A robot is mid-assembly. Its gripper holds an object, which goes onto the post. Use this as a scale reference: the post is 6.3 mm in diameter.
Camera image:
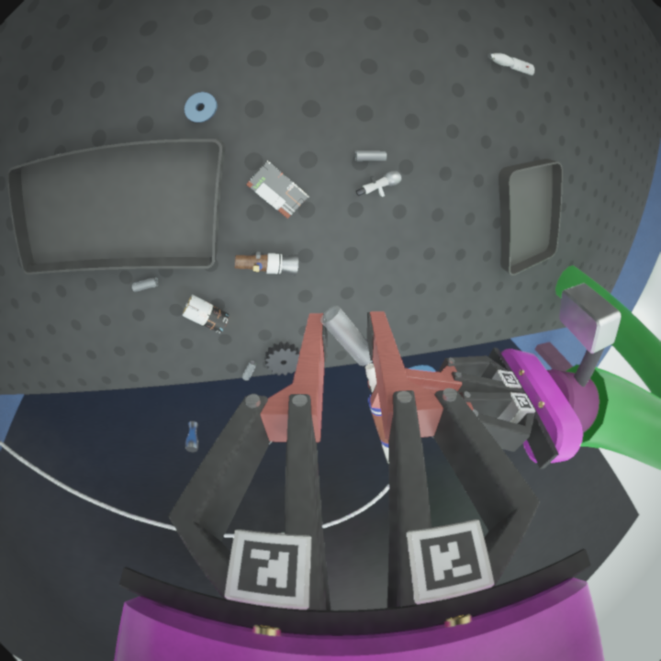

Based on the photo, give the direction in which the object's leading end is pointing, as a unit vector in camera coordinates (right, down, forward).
[0.58, 0.65, 0.49]
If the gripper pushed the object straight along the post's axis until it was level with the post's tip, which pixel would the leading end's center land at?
[373, 379]
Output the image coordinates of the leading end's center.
[367, 357]
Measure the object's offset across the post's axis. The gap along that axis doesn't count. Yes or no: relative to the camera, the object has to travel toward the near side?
No
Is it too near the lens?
Yes
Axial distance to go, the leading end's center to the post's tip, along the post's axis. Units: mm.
16 mm
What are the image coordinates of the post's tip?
[370, 366]
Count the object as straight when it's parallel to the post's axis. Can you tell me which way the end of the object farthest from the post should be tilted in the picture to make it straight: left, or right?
Right
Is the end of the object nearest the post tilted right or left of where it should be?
right
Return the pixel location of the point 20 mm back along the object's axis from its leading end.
[344, 330]
